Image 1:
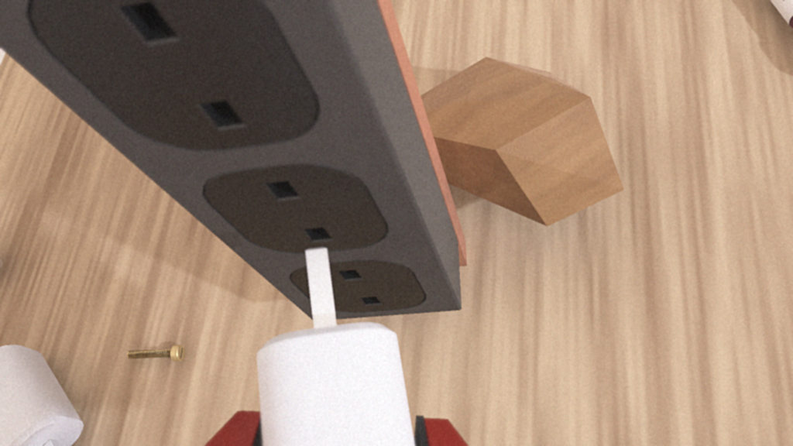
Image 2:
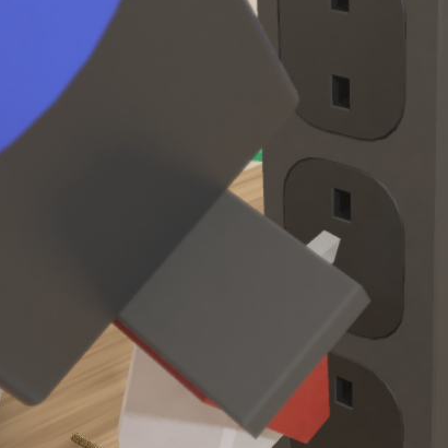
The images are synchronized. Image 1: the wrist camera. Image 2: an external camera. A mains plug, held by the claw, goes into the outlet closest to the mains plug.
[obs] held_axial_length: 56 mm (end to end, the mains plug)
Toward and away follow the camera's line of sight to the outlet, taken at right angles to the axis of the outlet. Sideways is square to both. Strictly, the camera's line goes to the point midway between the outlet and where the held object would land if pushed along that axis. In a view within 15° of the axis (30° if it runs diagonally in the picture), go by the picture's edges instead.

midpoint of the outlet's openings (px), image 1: (301, 214)
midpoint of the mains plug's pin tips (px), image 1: (317, 273)
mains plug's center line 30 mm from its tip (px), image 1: (335, 420)
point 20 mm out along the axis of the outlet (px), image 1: (295, 303)
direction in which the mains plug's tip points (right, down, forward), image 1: [-0.16, -0.90, 0.41]
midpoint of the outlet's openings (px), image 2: (341, 249)
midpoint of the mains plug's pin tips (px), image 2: (318, 283)
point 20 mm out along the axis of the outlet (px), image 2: (286, 281)
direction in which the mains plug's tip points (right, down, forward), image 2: [0.61, -0.35, 0.71]
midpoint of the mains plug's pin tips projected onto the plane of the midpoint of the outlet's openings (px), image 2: (354, 262)
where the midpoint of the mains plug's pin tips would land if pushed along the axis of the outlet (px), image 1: (320, 217)
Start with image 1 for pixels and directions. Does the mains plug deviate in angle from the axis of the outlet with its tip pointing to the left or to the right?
left
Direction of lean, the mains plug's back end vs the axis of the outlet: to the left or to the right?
right
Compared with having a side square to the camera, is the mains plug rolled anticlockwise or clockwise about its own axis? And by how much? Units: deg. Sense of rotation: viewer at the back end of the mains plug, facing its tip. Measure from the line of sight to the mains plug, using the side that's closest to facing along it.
clockwise, 0.9°
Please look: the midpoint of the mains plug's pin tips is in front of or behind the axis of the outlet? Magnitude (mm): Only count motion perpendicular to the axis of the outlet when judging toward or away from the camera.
behind, 0.9 mm
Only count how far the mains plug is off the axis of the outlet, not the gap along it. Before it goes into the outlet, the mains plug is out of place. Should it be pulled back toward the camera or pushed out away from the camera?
Pulled back
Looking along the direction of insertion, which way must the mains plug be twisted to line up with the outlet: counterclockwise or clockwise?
counterclockwise
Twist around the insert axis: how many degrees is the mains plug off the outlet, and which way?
17.1°, clockwise
